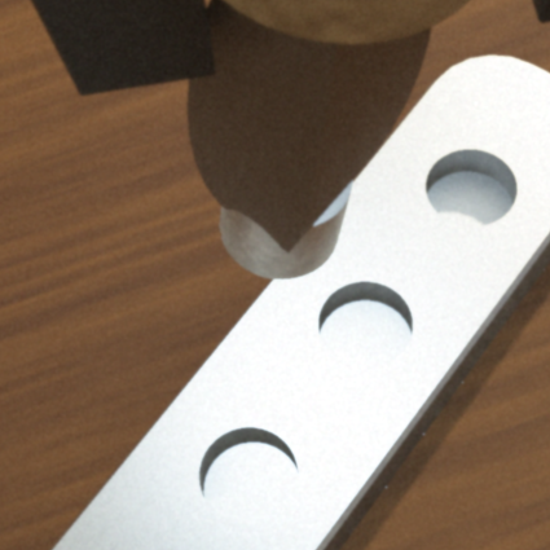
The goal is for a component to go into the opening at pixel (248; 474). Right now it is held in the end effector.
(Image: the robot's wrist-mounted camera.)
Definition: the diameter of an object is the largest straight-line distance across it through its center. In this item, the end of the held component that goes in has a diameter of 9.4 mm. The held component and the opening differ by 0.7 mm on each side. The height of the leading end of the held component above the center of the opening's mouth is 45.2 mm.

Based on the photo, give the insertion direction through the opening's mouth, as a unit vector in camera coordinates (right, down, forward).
[0.11, 0.50, 0.86]
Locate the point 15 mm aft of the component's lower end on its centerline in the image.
(299, 121)
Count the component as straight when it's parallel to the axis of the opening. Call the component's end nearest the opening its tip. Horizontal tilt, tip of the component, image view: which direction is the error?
Left
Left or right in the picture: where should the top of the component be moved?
Left
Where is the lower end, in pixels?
(278, 229)
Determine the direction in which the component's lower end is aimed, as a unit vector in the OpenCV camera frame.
[-0.04, 0.51, 0.86]
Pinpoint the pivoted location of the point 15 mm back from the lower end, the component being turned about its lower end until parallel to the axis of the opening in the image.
(265, 125)
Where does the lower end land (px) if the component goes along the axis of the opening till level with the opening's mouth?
(304, 429)
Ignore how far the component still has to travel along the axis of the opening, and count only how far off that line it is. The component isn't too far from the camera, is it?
Yes, it is.
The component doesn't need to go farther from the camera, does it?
No, it doesn't.
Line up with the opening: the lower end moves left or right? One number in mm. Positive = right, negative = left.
-6.8
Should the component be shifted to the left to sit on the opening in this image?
Yes
